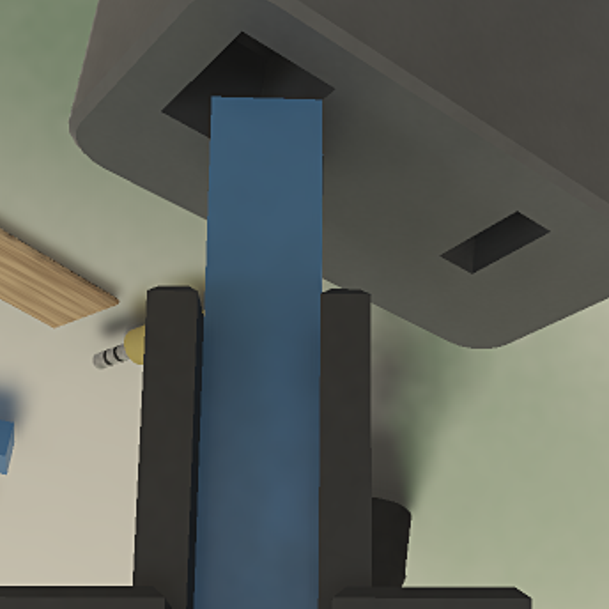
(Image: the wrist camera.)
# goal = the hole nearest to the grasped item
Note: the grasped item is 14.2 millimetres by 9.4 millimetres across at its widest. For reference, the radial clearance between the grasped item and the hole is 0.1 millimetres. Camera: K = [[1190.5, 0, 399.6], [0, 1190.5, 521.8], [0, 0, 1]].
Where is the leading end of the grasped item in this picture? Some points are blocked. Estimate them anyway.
[270, 144]
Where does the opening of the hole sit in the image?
[246, 100]
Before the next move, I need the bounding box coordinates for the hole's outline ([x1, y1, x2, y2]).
[160, 31, 335, 160]
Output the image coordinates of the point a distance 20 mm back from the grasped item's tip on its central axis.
[266, 348]
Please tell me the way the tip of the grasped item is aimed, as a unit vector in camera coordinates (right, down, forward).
[-0.01, -0.97, 0.26]
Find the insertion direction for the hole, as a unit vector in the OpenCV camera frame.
[0.11, -0.93, 0.34]
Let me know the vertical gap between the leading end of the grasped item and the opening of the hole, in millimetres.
2.8
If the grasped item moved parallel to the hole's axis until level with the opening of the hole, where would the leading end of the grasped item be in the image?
[275, 120]
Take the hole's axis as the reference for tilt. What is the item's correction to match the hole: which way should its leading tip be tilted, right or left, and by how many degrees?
Right, 8 degrees
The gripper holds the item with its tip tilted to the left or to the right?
The tip is tilted to the left.
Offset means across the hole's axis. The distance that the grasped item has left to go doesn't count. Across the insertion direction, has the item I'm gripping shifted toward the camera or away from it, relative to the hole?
It has shifted away from the camera.
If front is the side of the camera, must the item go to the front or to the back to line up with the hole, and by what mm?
To the front, 1.7 mm.
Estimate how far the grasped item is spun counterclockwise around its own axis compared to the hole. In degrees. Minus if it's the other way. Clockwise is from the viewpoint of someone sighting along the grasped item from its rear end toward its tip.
+35
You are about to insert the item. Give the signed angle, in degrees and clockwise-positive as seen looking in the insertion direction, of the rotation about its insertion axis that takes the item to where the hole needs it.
+35°
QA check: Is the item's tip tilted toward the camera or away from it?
The tip is tilted 3° toward the camera.
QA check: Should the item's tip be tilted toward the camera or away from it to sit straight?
The tip should be tilted 3° away from the camera.
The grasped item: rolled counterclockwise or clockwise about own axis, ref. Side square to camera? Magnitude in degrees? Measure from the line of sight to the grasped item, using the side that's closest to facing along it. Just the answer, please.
3 degrees counterclockwise
